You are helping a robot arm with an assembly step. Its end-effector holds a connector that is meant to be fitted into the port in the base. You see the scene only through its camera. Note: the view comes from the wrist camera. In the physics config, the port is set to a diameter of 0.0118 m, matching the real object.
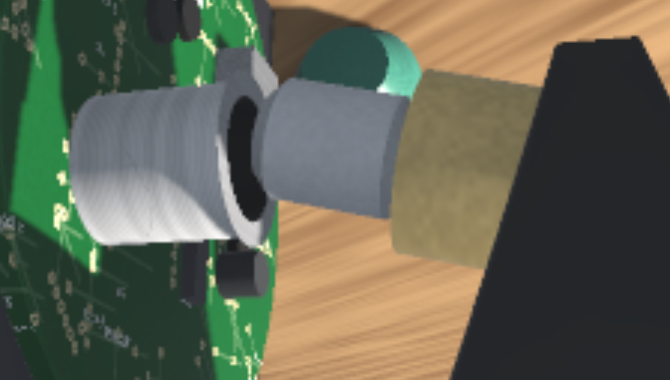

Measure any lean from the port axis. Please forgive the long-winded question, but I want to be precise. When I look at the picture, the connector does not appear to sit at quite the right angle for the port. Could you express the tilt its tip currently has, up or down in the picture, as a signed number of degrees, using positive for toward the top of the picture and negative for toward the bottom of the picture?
+14°

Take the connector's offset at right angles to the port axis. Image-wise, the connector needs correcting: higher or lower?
Lower

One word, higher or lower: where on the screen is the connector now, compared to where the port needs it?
higher

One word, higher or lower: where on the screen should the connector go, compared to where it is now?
lower
